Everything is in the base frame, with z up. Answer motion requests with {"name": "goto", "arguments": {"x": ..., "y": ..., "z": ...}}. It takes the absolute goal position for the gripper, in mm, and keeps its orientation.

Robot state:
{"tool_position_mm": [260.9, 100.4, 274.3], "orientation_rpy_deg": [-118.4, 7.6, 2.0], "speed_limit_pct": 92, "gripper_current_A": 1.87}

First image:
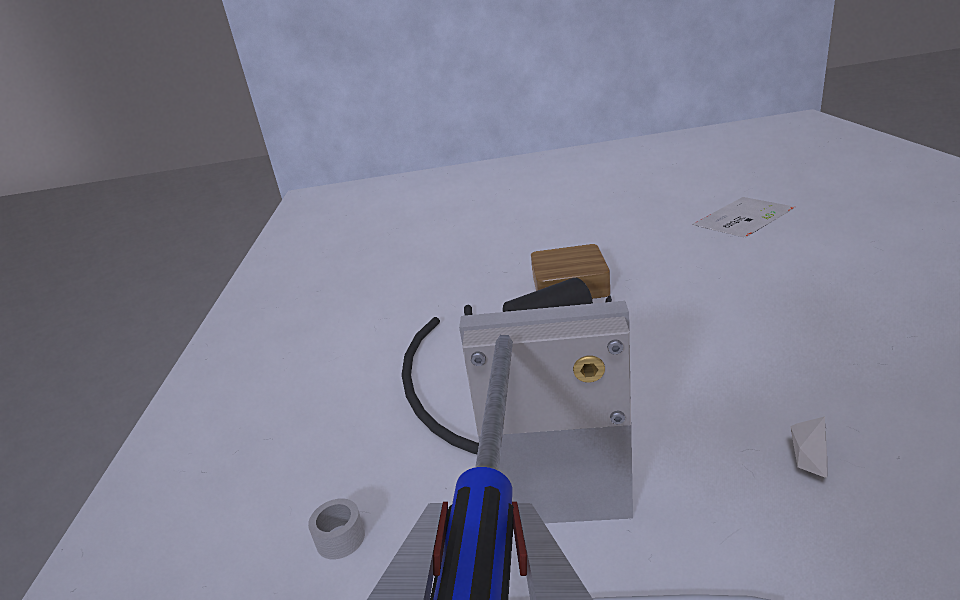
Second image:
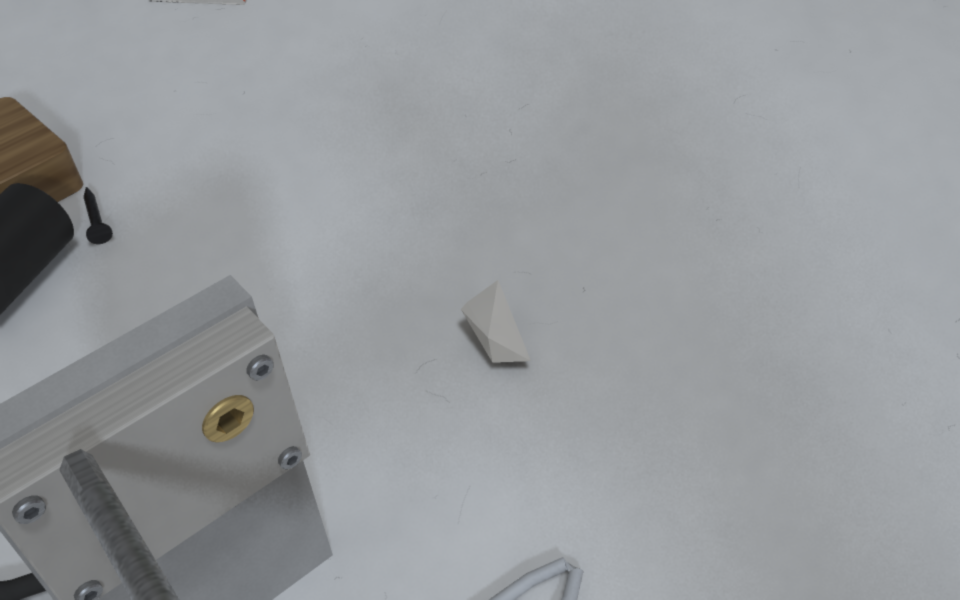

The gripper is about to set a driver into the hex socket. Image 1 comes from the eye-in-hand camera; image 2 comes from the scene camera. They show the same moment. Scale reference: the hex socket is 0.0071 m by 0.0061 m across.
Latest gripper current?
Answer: 1.87 A
